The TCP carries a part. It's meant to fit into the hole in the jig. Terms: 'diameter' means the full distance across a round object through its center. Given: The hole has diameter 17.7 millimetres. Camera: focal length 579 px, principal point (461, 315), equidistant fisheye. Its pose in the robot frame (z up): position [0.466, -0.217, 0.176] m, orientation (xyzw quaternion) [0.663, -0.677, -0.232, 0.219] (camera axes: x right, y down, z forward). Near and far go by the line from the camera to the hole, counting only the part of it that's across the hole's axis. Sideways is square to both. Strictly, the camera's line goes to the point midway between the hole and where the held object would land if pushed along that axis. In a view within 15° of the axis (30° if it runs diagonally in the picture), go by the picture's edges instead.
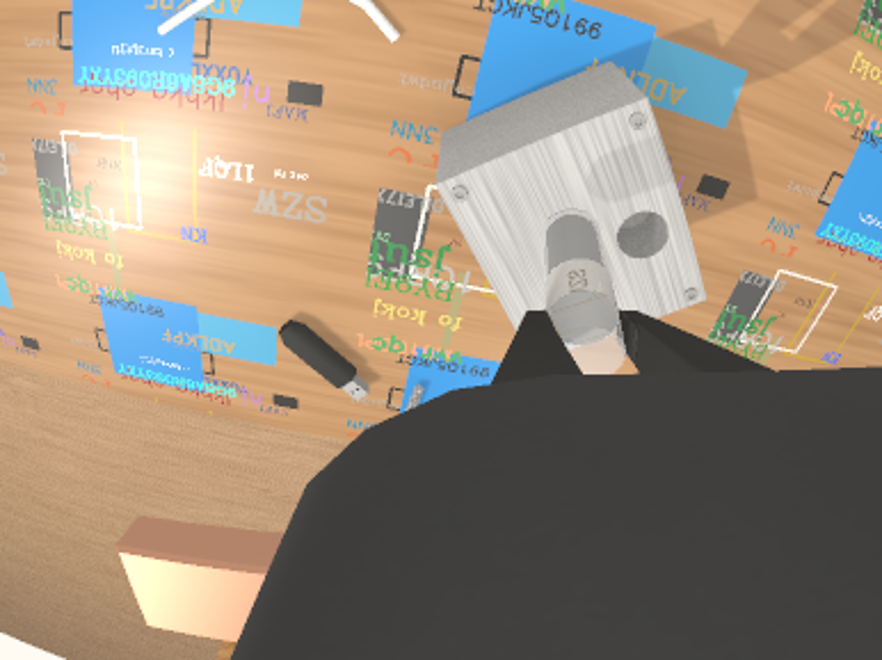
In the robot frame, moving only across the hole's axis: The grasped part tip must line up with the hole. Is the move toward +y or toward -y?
-y

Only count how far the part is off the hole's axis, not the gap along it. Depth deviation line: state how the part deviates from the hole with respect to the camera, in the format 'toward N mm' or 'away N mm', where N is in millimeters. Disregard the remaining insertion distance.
toward 23.2 mm

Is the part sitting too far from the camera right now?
No

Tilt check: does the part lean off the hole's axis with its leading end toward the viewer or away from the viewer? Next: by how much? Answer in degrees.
Toward, 2.3°

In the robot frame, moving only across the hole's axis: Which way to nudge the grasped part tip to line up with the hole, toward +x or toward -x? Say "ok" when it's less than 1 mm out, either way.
-x

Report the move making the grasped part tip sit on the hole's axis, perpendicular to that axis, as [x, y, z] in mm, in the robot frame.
[-12.2, -28.0, 0.0]

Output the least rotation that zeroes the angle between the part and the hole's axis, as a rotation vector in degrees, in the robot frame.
[3, 4, 0]

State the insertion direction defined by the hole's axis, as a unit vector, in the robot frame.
[0.00, 0.00, -1.00]

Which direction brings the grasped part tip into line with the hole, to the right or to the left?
Right

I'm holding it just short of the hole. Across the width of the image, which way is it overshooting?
To the left.

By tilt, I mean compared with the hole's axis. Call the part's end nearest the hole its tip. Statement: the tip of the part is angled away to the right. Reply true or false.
true

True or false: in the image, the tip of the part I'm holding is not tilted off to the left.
True
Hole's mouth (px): (643, 235)
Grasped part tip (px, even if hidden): (570, 232)
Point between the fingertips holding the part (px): (581, 324)
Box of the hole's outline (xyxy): [617, 211, 668, 258]
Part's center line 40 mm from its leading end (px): (584, 331)
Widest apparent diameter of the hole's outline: 53 px
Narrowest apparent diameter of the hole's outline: 45 px
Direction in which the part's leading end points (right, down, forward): [0.07, -0.66, 0.75]
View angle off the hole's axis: 33.4°
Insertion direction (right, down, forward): [0.01, -0.60, 0.80]
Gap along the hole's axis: 20.4 mm
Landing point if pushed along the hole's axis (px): (560, 200)
